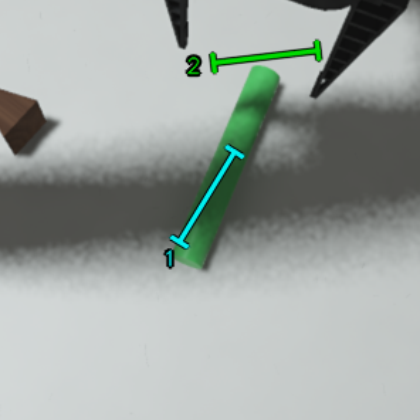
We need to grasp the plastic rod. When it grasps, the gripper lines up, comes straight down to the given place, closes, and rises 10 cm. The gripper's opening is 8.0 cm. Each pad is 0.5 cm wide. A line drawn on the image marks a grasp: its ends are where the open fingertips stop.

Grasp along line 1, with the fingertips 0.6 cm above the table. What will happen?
A finger hits the plastic rod on the way in.
